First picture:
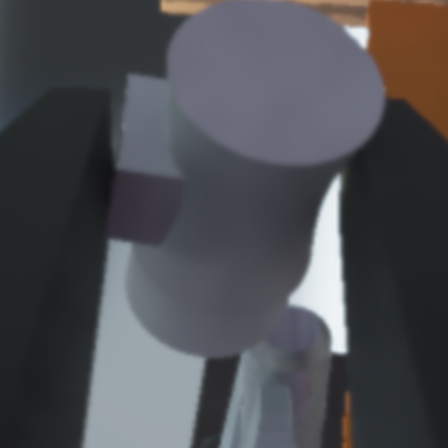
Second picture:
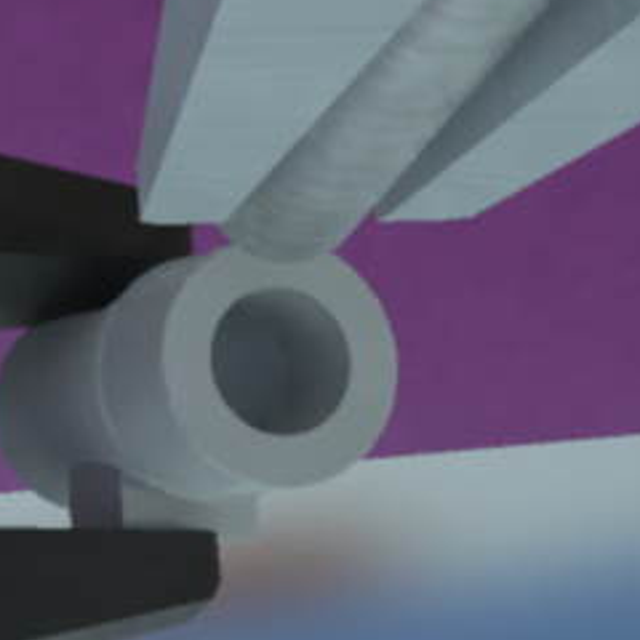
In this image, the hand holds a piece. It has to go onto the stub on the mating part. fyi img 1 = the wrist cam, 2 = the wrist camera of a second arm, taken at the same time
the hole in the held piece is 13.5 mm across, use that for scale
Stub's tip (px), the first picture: [289, 327]
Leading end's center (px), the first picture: [205, 285]
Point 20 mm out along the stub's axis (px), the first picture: [297, 228]
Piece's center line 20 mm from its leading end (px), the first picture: [232, 205]
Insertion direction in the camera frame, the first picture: [-0.03, 0.77, 0.64]
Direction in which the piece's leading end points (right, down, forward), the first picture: [-0.21, 0.61, 0.77]
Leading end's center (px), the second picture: [281, 360]
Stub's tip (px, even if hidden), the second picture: [276, 203]
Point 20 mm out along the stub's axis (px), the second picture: [217, 285]
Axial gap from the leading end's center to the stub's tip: 7 mm
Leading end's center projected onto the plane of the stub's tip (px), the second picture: [305, 335]
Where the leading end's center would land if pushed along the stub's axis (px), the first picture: [205, 319]
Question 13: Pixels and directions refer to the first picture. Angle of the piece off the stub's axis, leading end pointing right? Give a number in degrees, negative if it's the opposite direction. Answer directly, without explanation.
-10.5
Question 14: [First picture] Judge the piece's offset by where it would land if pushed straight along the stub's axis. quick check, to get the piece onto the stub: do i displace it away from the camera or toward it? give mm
toward the camera, 1 mm
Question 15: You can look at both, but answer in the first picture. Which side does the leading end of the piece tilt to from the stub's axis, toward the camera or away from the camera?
Away
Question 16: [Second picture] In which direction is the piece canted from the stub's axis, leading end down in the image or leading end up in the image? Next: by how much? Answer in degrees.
10.3 degrees down
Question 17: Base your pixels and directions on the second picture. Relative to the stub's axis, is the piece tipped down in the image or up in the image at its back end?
Up
